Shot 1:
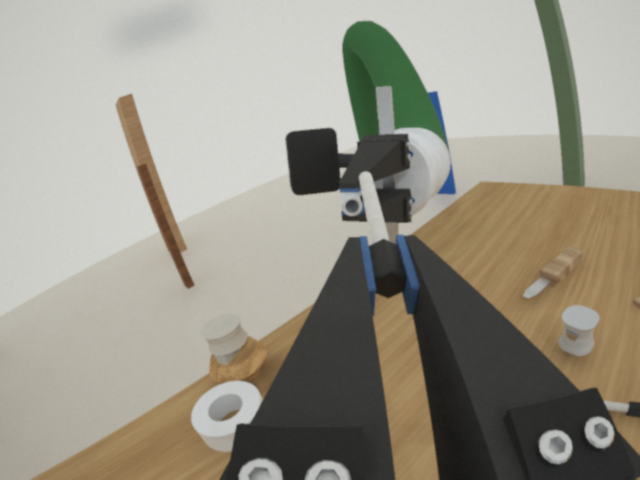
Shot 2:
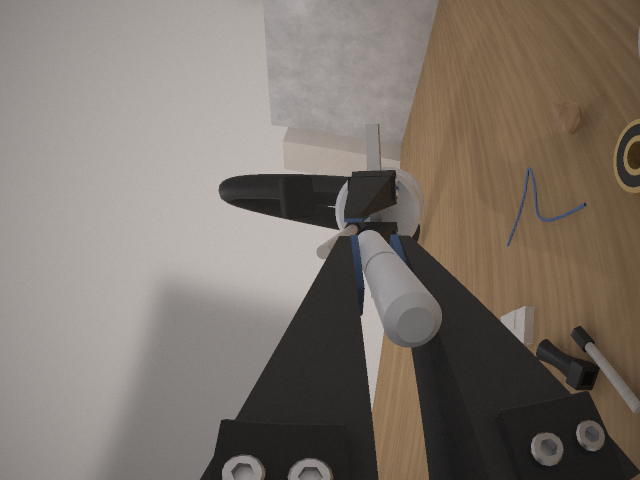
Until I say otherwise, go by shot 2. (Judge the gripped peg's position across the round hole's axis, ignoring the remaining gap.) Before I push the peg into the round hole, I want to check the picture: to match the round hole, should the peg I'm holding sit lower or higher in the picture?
higher
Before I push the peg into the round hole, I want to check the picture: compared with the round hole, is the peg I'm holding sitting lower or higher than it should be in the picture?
lower
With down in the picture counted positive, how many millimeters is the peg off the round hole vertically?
6.1 mm
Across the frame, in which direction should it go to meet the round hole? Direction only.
right
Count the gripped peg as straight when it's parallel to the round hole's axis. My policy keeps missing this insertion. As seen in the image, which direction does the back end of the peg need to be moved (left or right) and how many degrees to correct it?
Left, 15.4 degrees
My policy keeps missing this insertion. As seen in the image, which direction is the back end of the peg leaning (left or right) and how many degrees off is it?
Right, 15.4 degrees
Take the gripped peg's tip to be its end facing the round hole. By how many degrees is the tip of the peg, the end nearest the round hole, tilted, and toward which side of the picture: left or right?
15.4° to the left
